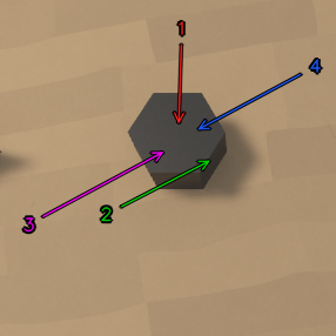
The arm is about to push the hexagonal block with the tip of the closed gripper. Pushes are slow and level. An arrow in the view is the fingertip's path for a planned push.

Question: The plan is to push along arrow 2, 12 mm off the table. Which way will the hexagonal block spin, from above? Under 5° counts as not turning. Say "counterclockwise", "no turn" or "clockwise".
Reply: counterclockwise
